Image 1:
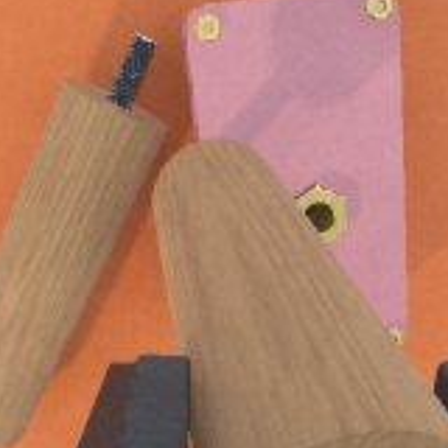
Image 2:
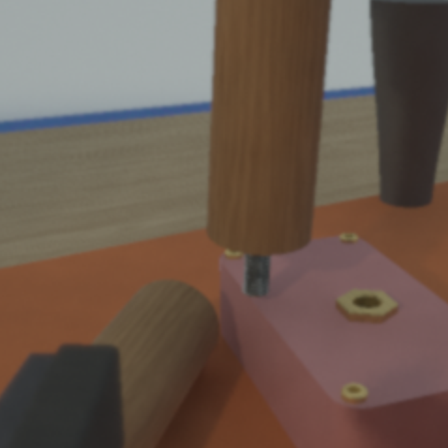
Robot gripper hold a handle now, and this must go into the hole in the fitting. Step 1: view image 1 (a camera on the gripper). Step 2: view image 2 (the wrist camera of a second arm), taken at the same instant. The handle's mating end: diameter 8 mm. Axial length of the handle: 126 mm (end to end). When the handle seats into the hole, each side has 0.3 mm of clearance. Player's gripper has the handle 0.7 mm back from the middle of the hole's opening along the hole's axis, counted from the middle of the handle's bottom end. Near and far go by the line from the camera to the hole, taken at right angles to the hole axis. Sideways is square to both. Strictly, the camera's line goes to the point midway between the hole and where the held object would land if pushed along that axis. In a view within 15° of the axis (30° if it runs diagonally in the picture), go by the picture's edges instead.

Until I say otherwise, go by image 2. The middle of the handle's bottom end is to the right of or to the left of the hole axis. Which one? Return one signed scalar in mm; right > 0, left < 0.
-32.8
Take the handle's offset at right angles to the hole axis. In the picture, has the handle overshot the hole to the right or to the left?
It has overshot to the left.
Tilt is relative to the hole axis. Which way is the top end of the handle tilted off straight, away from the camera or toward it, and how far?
Toward the camera, 3 degrees
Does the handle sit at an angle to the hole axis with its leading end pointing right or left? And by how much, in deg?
Left, 3°
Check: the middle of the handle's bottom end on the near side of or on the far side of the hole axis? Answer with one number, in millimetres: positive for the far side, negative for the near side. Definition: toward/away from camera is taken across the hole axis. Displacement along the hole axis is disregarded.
2.8
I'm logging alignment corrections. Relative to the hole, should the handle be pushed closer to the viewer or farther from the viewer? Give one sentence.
It should be pushed closer to the viewer.
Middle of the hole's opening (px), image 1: (319, 218)
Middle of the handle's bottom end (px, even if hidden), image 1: (206, 177)
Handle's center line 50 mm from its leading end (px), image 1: (237, 251)
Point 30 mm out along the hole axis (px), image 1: (348, 255)
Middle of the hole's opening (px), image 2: (366, 301)
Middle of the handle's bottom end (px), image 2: (255, 291)
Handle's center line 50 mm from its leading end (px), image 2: (265, 128)
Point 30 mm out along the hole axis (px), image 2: (372, 203)
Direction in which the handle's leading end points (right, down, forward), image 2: [-0.08, 0.91, 0.40]
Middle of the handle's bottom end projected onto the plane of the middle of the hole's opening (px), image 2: (255, 293)
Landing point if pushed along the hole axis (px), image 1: (206, 176)
